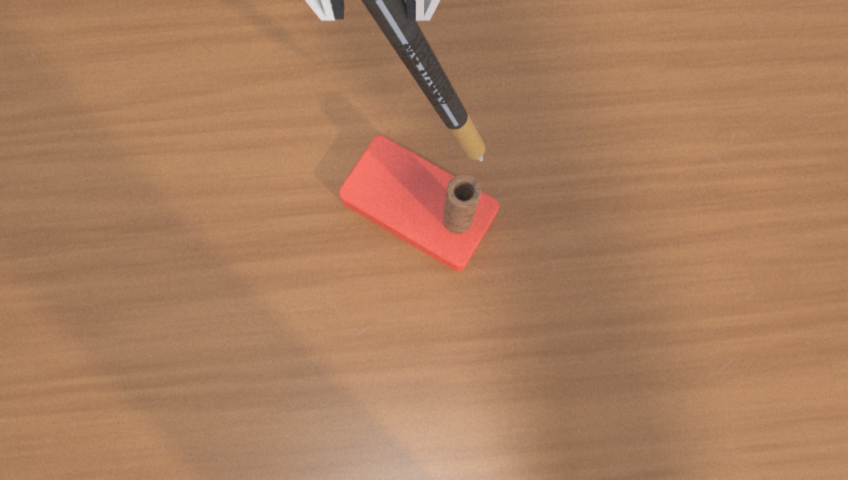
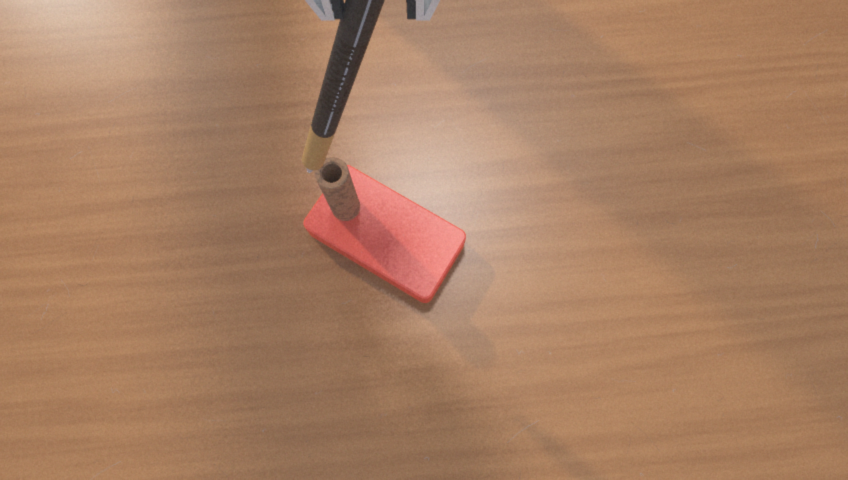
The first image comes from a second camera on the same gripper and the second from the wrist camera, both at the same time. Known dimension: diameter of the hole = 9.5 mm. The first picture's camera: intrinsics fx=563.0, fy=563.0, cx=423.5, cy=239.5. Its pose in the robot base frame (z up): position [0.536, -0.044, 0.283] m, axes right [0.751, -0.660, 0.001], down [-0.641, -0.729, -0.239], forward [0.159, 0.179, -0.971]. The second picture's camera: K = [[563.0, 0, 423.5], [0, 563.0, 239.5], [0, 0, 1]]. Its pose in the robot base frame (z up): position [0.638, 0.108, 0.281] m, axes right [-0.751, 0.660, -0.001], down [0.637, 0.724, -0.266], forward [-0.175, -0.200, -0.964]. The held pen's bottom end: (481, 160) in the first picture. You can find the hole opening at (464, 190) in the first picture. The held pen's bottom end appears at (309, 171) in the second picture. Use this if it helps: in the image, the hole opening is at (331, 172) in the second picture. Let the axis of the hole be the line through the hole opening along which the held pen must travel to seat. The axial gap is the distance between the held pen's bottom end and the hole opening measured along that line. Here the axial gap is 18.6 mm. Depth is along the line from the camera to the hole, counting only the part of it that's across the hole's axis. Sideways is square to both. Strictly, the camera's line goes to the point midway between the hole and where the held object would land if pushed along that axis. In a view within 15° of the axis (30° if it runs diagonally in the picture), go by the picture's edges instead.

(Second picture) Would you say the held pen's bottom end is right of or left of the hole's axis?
left
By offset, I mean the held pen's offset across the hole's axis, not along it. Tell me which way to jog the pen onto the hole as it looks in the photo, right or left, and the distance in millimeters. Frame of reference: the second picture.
Right, 9 millimeters
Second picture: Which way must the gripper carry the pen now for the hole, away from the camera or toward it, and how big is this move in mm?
Away from the camera, 4 mm.
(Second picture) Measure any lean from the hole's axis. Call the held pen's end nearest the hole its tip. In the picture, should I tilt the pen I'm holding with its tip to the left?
No
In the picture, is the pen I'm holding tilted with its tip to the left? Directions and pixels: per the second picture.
Yes
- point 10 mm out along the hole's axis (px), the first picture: (465, 183)
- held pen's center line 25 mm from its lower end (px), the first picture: (467, 137)
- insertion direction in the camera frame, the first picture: [0.00, 0.24, 0.97]
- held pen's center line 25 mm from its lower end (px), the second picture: (317, 147)
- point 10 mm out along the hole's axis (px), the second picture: (328, 163)
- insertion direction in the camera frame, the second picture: [0.00, 0.27, 0.96]
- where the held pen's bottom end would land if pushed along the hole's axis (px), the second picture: (317, 187)
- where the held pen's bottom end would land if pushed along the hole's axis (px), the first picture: (477, 175)
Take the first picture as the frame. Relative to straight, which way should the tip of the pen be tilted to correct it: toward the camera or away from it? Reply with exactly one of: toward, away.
toward
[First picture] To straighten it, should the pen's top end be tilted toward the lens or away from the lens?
Away from the lens, 5.1 degrees.
